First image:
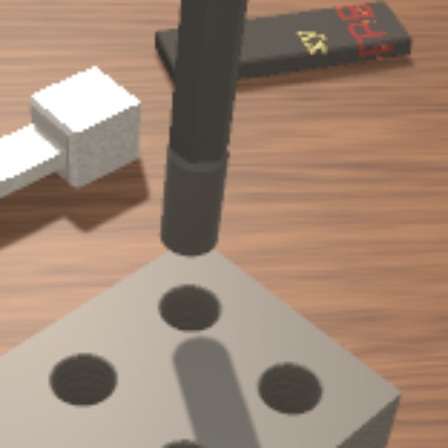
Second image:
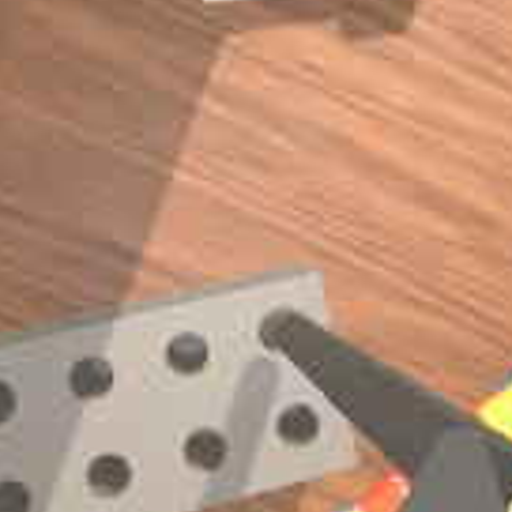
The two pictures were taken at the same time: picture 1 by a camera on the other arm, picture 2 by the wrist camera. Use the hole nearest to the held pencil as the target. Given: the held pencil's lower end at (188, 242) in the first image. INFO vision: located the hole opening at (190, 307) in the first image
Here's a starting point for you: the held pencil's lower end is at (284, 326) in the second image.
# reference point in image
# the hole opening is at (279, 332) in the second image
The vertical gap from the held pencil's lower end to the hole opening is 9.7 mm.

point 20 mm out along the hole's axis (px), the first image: (198, 189)
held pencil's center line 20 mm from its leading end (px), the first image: (203, 107)
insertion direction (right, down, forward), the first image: [-0.10, 0.65, 0.75]
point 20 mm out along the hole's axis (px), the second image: (286, 343)
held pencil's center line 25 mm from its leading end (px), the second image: (302, 340)
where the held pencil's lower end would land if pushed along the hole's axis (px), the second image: (281, 321)
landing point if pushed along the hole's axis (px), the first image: (185, 297)
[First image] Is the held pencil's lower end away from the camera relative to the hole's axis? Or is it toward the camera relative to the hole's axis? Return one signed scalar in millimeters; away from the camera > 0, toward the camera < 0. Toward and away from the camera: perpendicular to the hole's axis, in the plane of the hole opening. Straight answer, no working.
2
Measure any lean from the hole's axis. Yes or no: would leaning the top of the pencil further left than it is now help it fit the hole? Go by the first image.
yes
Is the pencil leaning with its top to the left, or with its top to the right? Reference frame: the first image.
Top to the right
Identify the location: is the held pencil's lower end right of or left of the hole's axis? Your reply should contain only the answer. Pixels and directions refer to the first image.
left
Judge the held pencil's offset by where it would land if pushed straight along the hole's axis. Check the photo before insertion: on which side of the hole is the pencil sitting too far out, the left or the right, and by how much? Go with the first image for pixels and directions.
The left, 1 mm
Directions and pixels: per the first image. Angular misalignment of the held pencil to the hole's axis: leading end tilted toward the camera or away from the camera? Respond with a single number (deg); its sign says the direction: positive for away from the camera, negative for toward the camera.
-1.7
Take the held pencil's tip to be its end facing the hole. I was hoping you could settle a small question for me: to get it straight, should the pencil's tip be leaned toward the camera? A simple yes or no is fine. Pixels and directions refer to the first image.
No
